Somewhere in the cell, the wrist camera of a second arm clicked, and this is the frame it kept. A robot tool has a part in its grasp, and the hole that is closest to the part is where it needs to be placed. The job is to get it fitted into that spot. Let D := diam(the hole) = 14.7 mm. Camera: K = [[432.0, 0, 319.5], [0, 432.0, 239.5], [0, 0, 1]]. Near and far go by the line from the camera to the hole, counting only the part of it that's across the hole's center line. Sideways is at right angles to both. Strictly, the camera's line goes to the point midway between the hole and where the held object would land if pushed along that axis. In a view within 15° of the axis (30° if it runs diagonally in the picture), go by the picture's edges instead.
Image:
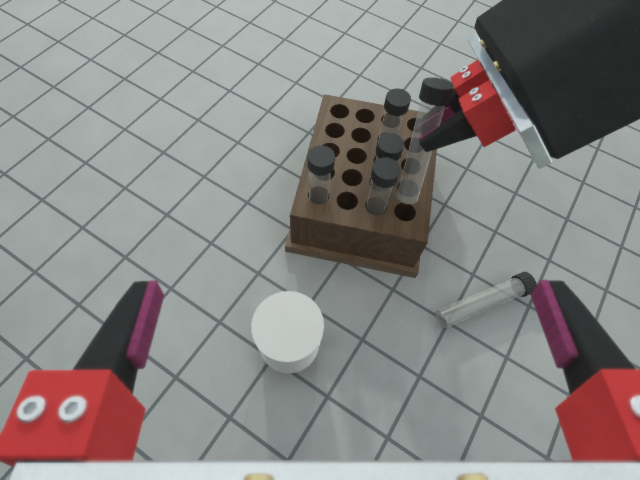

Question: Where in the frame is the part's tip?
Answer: (407, 199)
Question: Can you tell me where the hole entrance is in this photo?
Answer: (405, 211)
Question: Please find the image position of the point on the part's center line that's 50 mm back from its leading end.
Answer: (426, 127)
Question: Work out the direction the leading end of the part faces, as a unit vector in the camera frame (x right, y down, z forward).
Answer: [-0.09, 0.75, 0.65]
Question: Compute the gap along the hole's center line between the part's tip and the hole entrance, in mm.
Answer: 16 mm
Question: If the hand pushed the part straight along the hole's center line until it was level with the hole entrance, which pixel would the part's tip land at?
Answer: (401, 212)
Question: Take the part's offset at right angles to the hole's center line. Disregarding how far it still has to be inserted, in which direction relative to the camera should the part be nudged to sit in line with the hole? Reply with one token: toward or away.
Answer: away
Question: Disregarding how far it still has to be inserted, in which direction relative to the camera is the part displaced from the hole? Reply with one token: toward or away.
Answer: toward
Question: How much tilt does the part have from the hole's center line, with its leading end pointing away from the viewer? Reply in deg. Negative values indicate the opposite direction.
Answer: -20
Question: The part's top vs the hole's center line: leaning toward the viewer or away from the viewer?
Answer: away
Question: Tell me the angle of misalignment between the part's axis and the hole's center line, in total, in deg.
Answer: 21 degrees
